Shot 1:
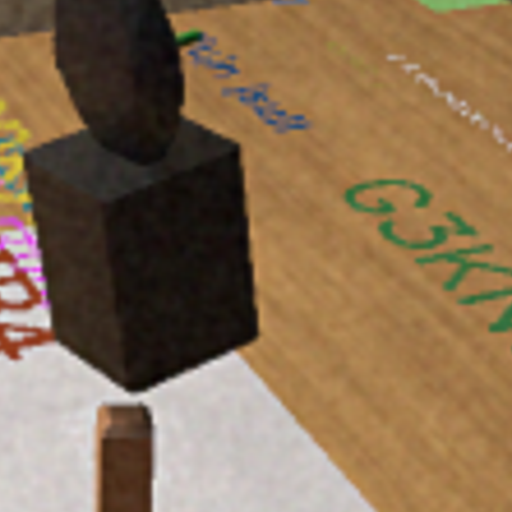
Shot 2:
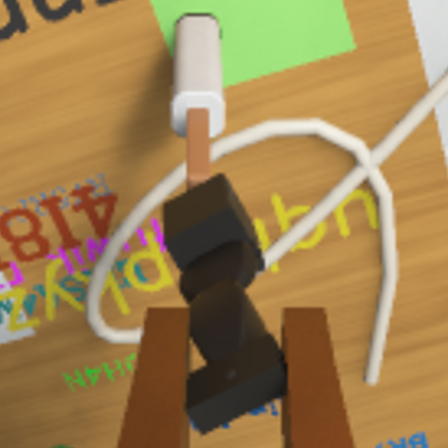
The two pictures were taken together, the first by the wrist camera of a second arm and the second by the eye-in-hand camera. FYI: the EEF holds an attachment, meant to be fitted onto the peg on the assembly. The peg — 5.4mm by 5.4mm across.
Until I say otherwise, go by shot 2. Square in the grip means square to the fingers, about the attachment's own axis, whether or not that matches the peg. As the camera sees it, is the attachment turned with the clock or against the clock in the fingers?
against

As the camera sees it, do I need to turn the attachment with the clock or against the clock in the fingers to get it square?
with

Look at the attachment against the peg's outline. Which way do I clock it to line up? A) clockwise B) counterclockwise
A

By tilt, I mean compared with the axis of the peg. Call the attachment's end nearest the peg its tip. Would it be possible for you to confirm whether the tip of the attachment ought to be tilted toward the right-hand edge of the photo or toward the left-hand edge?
It ought to be tilted toward the right-hand edge.

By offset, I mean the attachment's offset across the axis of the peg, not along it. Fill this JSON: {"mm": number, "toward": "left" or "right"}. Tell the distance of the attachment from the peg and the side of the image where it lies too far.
{"mm": 2.0, "toward": "right"}

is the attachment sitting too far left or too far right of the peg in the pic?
too far right

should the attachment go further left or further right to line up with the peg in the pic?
further left

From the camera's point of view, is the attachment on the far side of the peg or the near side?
The far side

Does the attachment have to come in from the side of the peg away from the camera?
Yes

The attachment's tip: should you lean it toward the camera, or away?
toward

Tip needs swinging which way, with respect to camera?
Toward the camera.

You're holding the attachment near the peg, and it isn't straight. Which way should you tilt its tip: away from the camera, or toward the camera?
toward
